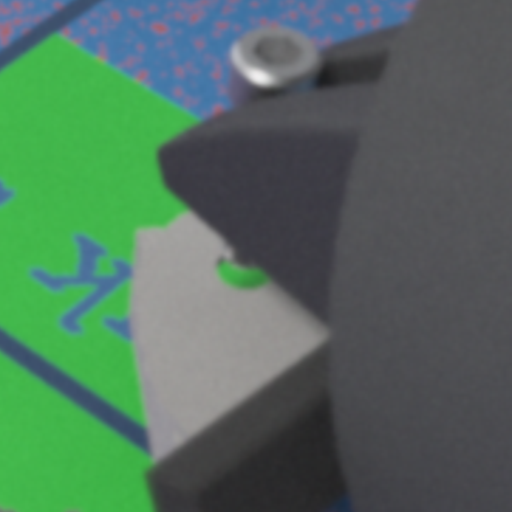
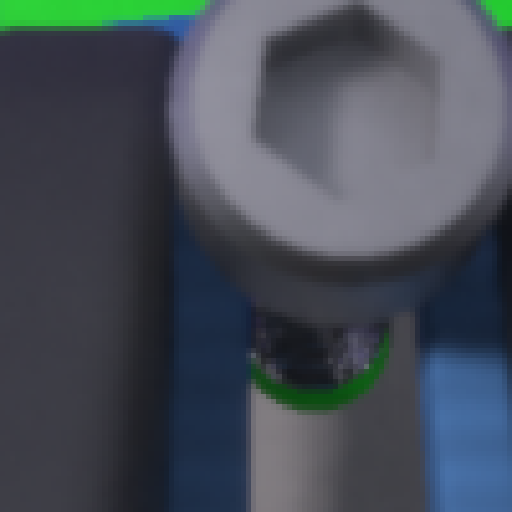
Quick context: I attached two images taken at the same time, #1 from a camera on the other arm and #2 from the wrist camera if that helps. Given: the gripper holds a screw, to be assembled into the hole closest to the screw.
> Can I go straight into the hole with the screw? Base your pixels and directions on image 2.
Yes. It's lined up and straight, so push it straight in.
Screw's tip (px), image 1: [246, 253]
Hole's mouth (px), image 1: [244, 269]
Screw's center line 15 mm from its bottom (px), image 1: [261, 157]
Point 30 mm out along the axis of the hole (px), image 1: [274, 70]
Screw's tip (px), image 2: [312, 318]
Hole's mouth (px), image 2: [312, 329]
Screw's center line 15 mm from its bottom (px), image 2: [326, 231]
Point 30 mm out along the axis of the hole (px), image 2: [342, 124]
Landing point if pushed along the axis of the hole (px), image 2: [310, 330]
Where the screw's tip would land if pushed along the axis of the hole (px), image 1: [244, 269]
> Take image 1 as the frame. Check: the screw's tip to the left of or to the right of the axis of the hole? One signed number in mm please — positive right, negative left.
0
